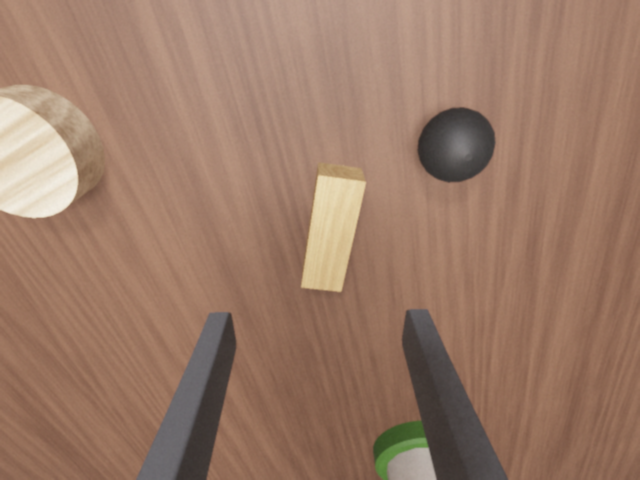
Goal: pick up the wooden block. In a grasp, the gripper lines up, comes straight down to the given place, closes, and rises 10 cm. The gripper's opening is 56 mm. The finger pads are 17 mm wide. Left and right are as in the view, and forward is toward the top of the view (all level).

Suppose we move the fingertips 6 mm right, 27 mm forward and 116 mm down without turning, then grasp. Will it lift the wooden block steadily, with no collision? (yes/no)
no

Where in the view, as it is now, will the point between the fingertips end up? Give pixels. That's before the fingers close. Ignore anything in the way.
(327, 144)

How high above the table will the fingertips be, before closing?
4 mm

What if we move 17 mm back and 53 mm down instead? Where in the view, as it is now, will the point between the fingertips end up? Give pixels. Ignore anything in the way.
(318, 273)

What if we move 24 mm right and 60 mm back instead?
(376, 432)
